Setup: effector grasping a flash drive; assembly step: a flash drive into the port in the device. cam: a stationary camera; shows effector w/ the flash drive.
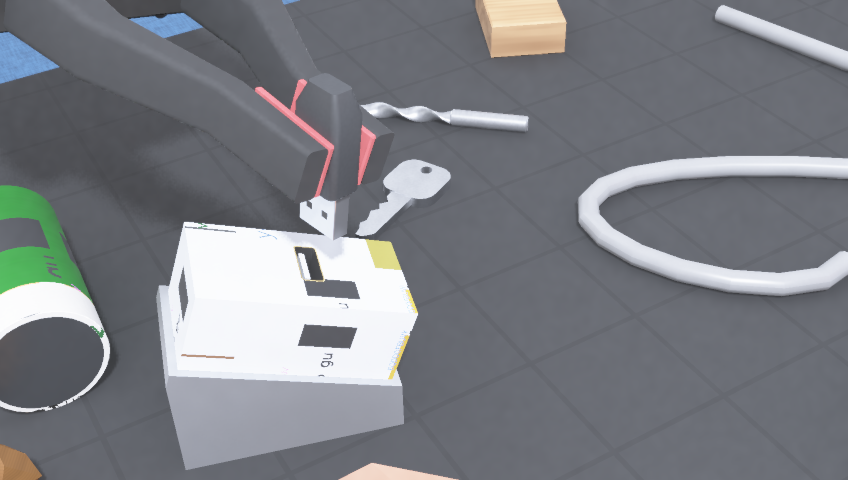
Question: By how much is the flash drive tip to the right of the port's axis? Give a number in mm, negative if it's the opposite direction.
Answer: +1
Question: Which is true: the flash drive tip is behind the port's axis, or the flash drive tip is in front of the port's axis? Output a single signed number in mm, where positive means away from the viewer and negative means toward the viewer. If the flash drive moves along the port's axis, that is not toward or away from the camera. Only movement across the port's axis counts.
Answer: -2
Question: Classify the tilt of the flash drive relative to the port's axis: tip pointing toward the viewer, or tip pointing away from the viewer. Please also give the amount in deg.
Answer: away, 4 degrees
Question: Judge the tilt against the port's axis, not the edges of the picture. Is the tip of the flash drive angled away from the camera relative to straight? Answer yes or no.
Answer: yes
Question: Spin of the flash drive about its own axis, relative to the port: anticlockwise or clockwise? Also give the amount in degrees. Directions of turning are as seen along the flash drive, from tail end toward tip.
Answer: anticlockwise, 31 degrees
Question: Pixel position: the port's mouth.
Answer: (308, 263)
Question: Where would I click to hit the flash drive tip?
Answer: (323, 225)
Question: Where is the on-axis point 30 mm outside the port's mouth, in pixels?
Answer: (340, 160)
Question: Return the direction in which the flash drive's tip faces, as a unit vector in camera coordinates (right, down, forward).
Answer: [-0.09, 0.80, 0.60]
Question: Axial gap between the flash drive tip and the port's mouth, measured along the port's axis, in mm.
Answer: 13 mm
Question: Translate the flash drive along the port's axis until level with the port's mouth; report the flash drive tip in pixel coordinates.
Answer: (309, 268)
